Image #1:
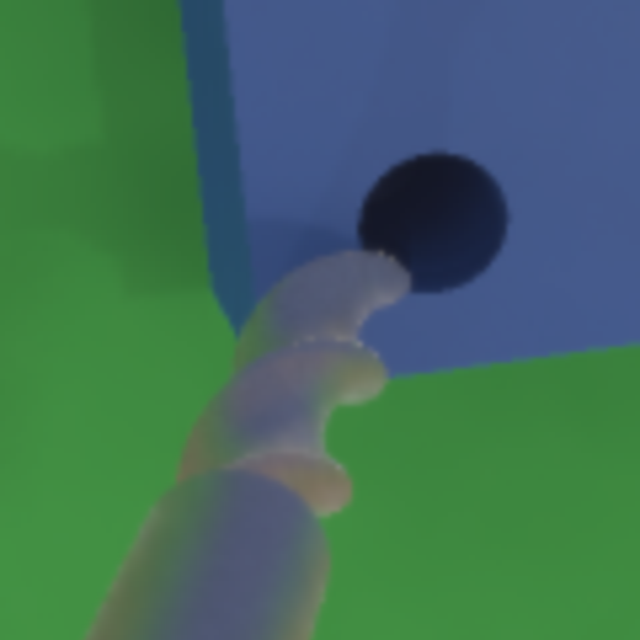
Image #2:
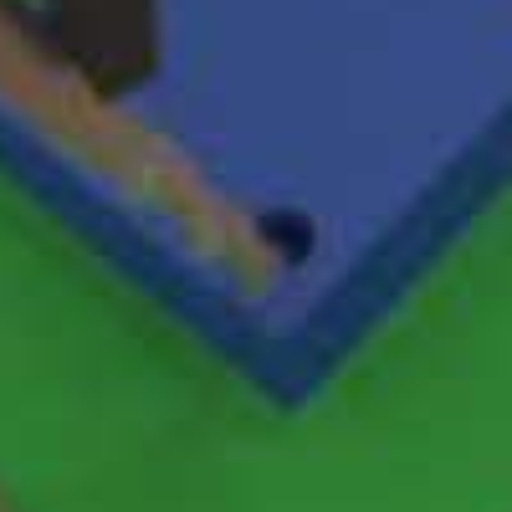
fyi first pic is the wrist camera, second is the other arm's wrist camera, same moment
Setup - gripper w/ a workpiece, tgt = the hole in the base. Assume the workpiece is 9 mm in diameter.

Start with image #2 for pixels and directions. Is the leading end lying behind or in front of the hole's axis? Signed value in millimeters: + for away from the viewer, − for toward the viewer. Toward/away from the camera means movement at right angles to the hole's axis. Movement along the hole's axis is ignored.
-6.3
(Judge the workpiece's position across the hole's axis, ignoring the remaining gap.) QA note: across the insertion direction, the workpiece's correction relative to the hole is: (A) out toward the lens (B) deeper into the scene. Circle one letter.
B
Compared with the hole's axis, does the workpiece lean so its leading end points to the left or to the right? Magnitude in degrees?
Right, 14°
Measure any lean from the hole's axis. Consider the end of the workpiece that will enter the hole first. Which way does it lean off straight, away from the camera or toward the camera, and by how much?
Away from the camera, 6°
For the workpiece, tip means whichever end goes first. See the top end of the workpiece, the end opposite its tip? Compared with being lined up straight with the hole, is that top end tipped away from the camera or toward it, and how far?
Toward the camera, 6 degrees.
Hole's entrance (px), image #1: [432, 223]
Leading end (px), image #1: [341, 287]
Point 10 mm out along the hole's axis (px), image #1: [466, 263]
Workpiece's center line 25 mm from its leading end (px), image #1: [301, 386]
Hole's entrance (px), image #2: [281, 238]
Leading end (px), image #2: [265, 278]
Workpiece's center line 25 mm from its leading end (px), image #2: [205, 224]
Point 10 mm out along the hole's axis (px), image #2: [275, 205]
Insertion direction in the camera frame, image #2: [0.01, 0.53, 0.85]
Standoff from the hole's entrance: 1.3 mm
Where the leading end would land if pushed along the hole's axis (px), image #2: [266, 282]
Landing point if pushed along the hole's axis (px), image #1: [338, 282]
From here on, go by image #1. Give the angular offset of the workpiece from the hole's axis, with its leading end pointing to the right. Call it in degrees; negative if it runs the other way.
15
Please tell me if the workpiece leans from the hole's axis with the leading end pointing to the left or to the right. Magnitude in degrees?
Right, 15°
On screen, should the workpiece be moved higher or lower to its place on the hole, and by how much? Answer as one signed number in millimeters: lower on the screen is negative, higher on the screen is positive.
+4.2 mm
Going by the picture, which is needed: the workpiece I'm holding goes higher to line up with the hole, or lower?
higher
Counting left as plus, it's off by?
5.7 mm
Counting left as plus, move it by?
-5.7 mm
